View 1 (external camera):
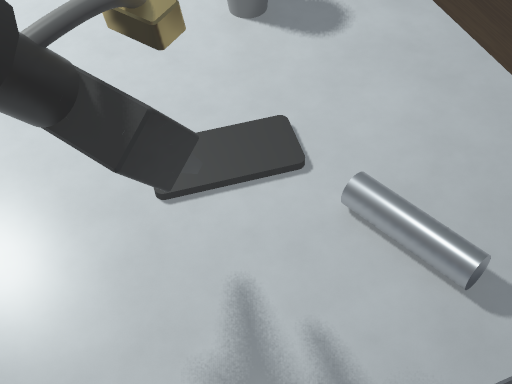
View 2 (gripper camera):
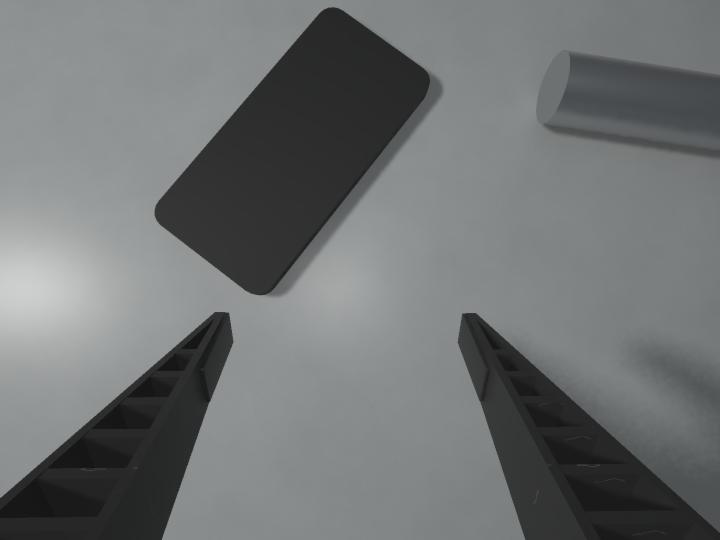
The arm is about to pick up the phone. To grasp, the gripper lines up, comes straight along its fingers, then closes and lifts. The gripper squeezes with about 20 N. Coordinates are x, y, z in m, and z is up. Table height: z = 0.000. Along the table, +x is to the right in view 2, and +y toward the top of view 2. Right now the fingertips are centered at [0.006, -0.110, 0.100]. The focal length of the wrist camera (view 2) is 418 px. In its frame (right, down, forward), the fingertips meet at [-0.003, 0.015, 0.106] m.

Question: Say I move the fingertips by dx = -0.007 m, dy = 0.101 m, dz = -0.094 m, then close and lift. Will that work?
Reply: No.
